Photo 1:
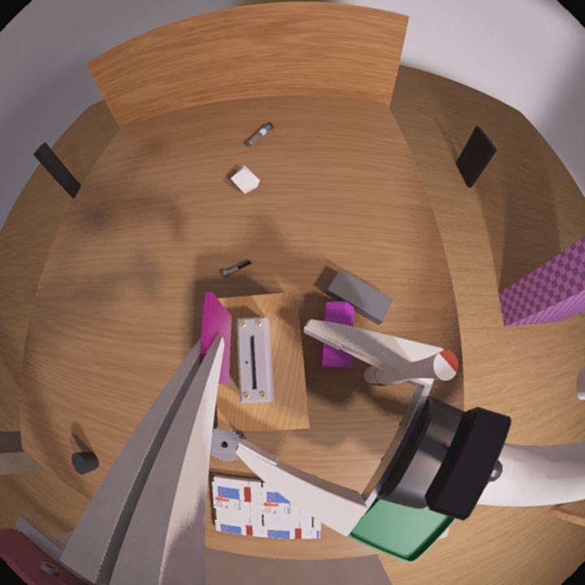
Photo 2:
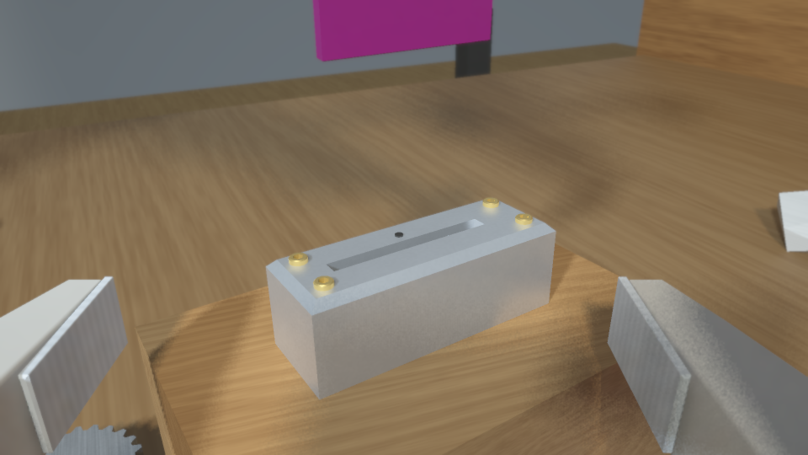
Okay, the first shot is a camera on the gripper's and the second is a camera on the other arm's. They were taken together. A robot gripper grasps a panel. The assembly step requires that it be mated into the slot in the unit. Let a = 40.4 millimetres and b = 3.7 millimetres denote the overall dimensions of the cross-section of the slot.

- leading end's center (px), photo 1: (227, 349)
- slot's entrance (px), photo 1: (252, 362)
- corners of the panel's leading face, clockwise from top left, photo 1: (226, 315), (231, 315), (229, 383), (223, 383)
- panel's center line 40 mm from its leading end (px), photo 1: (206, 338)
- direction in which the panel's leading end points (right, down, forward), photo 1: [-0.04, 0.33, 0.94]
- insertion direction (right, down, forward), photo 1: [0.02, 0.34, 0.94]
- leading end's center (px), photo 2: (408, 49)
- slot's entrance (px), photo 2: (410, 243)
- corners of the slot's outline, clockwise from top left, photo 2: (325, 264), (474, 218), (484, 224), (334, 271)
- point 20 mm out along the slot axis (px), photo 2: (409, 158)
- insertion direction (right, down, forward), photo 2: [0.01, 0.90, 0.43]
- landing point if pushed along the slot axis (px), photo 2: (410, 227)
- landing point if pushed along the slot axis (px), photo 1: (243, 356)
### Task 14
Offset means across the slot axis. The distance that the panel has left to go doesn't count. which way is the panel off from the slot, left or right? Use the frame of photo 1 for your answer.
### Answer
left
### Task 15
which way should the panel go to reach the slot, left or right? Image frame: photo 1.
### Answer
right
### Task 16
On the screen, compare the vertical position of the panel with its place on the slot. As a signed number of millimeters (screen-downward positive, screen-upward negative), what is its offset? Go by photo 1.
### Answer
-4.1 mm
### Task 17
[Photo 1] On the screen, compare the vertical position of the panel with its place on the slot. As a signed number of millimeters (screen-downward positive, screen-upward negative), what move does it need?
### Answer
+4.1 mm
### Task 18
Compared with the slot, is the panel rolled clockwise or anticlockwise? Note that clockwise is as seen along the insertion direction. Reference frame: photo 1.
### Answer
clockwise
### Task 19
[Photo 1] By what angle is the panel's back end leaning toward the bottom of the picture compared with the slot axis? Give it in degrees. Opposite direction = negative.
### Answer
+1
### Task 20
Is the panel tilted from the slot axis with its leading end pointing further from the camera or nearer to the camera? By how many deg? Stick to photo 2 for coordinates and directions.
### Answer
further, 4 degrees
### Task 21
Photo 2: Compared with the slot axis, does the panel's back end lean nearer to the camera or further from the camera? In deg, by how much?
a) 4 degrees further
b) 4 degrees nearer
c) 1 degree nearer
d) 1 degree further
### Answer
b
